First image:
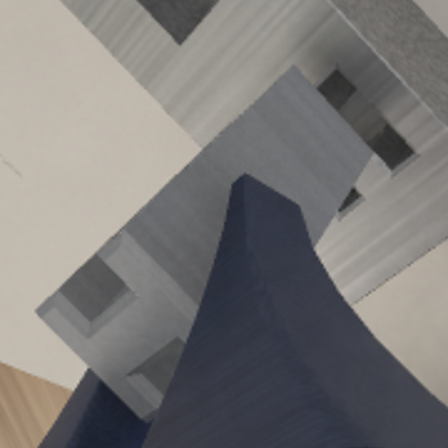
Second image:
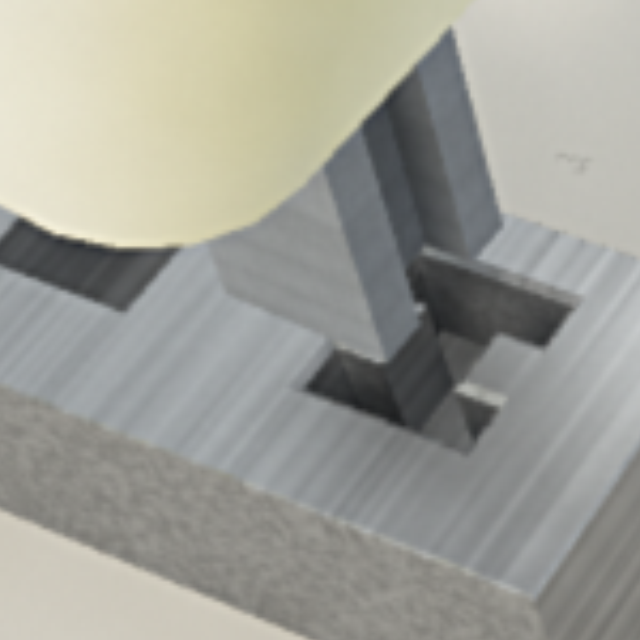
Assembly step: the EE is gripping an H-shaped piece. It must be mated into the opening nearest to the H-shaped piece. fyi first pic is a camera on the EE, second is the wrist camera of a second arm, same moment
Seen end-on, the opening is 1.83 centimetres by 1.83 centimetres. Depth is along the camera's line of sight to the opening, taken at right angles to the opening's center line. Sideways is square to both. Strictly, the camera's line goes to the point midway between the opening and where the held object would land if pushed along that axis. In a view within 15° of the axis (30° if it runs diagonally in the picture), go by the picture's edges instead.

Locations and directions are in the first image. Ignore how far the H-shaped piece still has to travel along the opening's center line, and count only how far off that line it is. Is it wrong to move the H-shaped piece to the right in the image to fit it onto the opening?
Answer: No
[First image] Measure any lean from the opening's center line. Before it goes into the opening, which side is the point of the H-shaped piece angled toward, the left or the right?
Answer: It's angled toward the left.
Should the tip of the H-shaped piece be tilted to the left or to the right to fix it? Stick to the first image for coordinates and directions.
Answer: The tip should be tilted to the right.
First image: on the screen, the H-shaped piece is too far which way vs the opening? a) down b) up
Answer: b
